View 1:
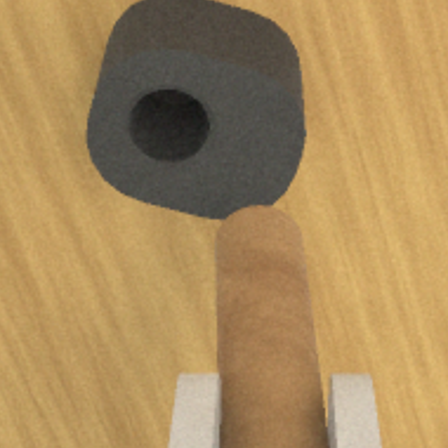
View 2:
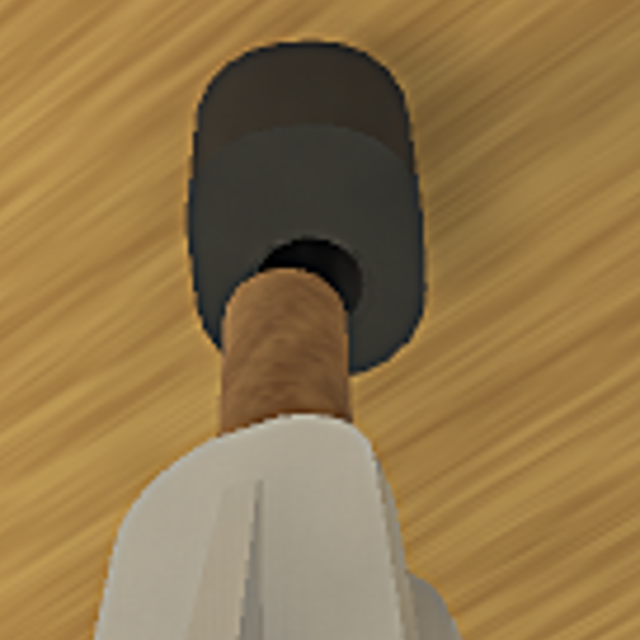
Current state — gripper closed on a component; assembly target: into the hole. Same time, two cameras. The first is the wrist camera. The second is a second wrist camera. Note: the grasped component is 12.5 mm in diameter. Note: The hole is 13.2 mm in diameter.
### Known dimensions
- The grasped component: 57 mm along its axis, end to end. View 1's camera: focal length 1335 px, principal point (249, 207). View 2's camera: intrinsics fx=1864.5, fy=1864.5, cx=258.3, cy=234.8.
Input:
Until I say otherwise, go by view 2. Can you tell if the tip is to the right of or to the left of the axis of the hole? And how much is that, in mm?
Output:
Left, 2.7 mm

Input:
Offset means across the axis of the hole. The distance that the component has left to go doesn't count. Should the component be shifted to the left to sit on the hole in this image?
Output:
No

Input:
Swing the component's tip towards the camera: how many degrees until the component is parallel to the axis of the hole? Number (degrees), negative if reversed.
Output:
2.3

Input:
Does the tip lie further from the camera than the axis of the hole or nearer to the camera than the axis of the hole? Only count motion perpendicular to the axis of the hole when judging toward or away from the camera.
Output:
Nearer

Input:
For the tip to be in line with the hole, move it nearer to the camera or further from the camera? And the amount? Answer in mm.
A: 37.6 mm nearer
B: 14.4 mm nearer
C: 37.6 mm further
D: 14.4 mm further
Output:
D
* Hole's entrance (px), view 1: (168, 129)
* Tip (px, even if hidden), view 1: (258, 237)
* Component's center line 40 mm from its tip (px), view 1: (272, 416)
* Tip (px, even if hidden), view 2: (285, 314)
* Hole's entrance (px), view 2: (309, 291)
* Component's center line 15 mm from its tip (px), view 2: (285, 389)
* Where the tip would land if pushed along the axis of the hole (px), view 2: (285, 185)
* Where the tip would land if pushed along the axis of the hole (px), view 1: (257, 144)
